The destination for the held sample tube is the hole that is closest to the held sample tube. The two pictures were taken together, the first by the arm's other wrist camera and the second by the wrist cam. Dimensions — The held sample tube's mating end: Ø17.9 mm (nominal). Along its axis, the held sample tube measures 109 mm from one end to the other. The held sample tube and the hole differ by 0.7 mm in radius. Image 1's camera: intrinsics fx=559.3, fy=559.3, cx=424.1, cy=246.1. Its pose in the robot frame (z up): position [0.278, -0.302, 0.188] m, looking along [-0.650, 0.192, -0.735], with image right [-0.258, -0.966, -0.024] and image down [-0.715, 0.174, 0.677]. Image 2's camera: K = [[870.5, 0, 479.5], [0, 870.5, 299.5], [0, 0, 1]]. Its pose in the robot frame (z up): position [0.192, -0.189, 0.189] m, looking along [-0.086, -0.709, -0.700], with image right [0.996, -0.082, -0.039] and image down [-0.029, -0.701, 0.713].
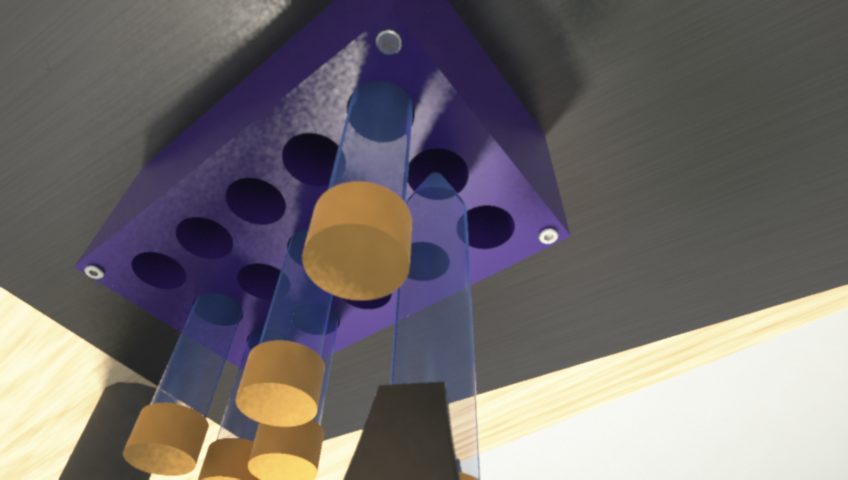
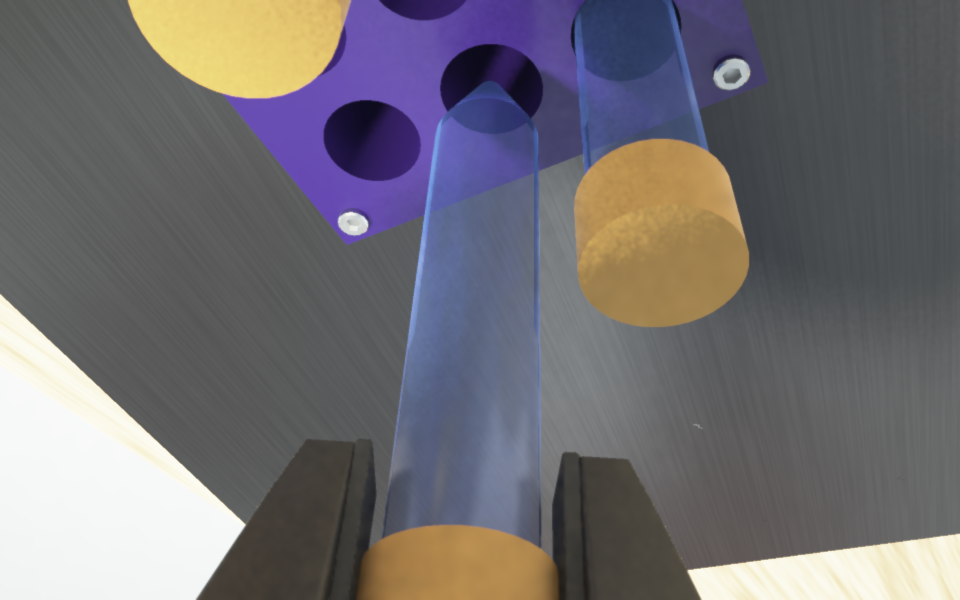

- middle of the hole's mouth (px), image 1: x=437, y=175
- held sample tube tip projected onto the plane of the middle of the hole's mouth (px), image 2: x=490, y=87
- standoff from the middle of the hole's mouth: 1.4 mm
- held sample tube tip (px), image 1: x=435, y=178
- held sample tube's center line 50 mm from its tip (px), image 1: x=433, y=302
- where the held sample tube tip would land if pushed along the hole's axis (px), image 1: x=435, y=176
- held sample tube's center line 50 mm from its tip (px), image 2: x=478, y=280
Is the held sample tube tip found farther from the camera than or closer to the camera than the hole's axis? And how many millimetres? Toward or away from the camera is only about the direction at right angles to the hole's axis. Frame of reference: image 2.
closer, 0.6 mm
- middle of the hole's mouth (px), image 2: x=491, y=90
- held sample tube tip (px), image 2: x=489, y=91
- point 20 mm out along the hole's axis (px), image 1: x=436, y=217
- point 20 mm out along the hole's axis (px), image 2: x=488, y=154
